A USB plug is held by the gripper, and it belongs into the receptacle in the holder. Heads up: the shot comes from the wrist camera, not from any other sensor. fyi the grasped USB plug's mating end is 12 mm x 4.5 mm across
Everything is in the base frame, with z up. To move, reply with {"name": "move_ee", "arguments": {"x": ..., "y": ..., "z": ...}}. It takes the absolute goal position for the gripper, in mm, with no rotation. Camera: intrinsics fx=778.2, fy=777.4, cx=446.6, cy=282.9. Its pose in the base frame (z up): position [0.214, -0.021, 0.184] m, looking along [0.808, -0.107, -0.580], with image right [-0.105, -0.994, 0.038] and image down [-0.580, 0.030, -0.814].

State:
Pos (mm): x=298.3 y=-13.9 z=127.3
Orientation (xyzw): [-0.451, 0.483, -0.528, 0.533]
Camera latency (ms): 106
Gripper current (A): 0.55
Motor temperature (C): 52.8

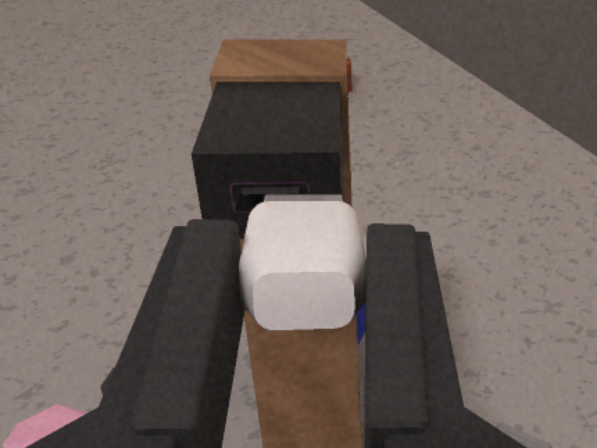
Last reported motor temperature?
52.8 C
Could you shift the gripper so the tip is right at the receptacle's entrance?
{"name": "move_ee", "arguments": {"x": 310.2, "y": -7.4, "z": 122.7}}
